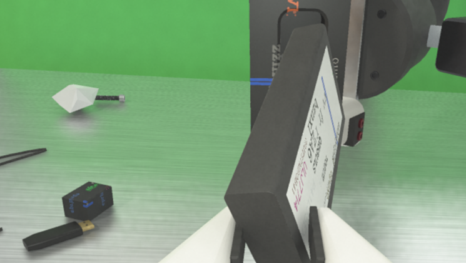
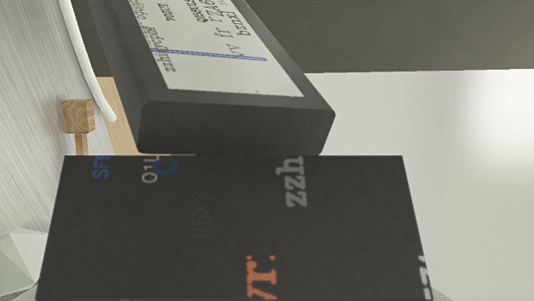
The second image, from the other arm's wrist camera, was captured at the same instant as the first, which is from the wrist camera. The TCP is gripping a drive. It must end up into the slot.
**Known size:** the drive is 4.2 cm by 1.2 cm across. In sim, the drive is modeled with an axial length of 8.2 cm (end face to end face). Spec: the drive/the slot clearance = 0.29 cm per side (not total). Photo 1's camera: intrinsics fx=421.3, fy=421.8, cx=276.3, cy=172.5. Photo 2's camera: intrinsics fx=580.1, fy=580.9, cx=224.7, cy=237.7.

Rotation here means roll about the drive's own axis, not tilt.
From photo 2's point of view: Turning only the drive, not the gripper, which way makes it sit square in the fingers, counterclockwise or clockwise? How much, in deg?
17 degrees counterclockwise
